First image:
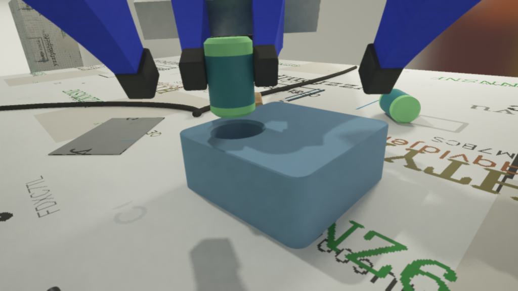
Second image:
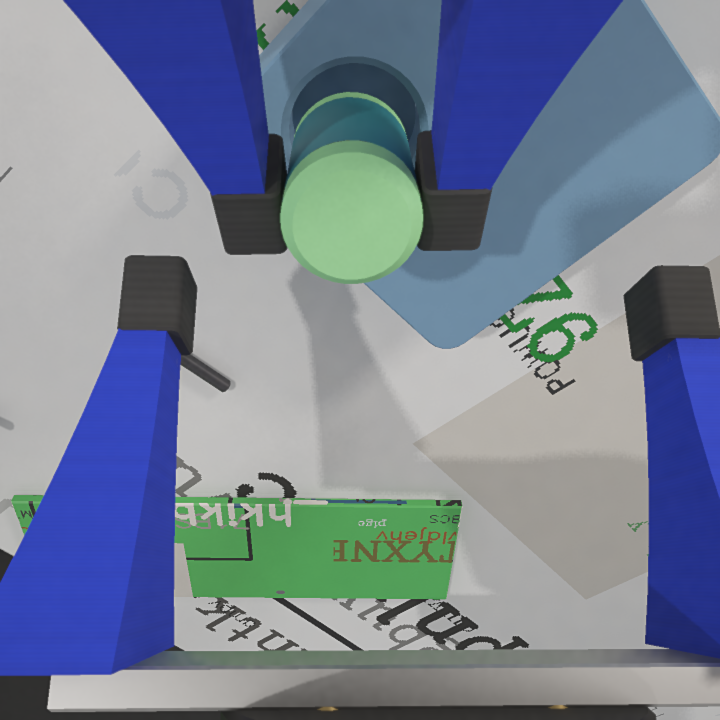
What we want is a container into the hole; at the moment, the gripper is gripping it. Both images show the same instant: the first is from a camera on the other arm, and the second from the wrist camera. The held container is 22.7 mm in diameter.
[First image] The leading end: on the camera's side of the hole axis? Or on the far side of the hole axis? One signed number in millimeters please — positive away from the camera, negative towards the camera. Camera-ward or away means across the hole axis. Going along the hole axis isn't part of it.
0.2
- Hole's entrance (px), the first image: (236, 128)
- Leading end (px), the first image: (233, 112)
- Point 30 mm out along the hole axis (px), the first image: (232, 70)
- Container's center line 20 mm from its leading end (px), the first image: (230, 73)
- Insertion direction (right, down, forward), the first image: [0.04, 0.93, 0.37]
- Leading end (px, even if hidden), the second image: (350, 148)
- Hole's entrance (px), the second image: (354, 134)
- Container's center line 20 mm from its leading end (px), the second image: (351, 187)
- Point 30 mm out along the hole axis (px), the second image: (356, 191)
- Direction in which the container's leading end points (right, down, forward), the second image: [-0.01, -0.59, 0.81]
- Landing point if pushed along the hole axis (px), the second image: (350, 134)
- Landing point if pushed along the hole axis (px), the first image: (234, 128)
